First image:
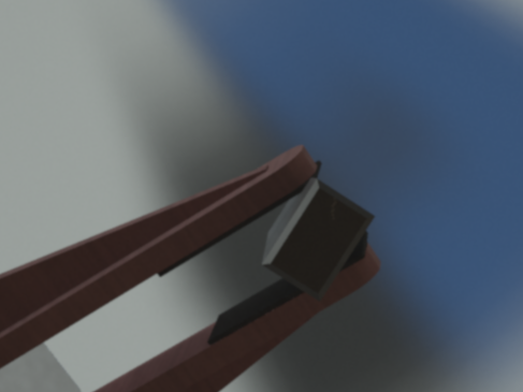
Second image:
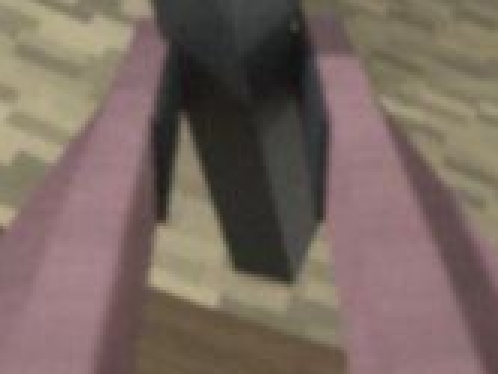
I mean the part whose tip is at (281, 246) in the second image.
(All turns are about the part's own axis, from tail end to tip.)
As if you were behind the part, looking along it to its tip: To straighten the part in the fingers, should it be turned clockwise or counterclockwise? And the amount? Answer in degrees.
23 deg counterclockwise
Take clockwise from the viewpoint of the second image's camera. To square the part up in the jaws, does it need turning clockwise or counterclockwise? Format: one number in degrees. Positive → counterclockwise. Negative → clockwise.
+23
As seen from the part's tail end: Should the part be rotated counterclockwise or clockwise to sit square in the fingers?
counterclockwise
